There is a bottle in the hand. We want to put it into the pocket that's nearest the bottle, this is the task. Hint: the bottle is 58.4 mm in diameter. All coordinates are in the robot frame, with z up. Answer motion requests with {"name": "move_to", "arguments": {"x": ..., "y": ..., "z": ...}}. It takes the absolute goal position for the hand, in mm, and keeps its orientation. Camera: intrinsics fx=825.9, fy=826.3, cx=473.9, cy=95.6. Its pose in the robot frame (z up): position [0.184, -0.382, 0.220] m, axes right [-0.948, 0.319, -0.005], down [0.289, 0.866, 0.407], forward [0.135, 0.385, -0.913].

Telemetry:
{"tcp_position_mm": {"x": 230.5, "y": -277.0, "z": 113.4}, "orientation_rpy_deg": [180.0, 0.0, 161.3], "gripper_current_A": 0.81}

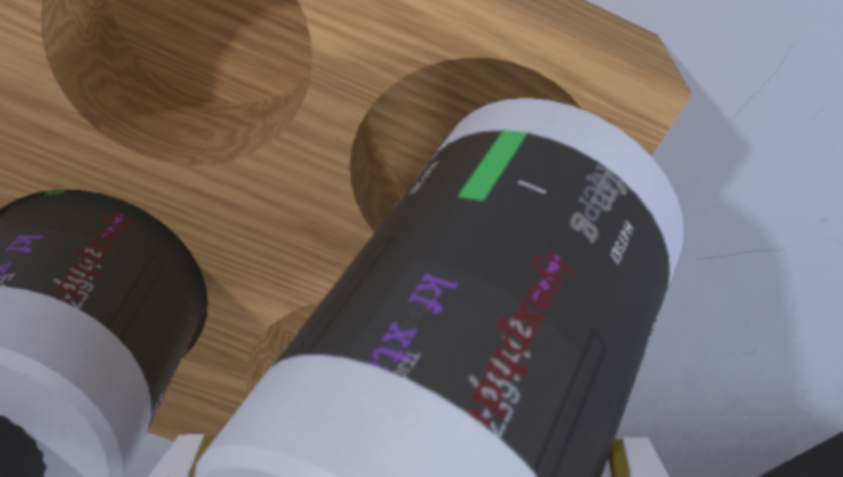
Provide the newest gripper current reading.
0.81 A
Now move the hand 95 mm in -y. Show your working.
Now at {"x": 230.5, "y": -277.0, "z": 113.4}
Move by {"x": 0.0, "y": -95.0, "z": 0.0}
x: 230.5 + 0.0 = 230.5
y: -277.0 - 95.0 = -372.0
z: 113.4 + 0.0 = 113.4
Answer: {"name": "move_to", "arguments": {"x": 230.5, "y": -372.0, "z": 113.4}}
